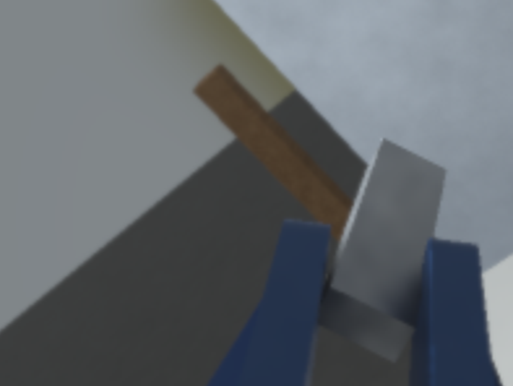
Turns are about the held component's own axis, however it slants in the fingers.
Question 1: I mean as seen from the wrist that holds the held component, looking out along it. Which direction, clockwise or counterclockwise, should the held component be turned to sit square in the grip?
Counterclockwise

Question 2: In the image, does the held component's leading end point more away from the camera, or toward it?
Away

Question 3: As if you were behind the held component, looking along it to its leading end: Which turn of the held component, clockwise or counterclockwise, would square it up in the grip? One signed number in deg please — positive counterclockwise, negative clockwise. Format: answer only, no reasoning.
19
